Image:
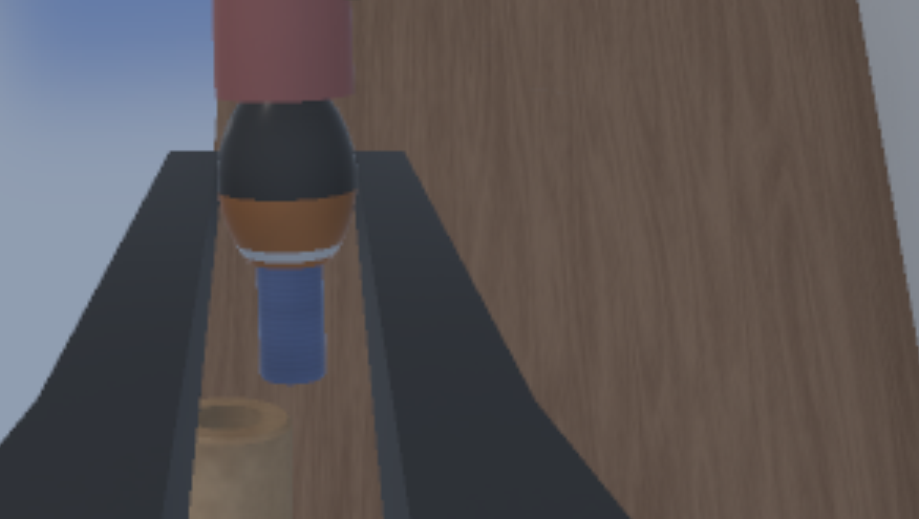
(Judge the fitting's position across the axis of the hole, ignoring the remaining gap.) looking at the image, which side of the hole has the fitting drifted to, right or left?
right
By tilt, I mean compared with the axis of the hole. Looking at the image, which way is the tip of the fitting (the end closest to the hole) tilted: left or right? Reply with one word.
right
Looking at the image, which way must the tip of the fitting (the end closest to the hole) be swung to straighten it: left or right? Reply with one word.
left
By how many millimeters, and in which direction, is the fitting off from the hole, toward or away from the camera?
10 mm away from the camera
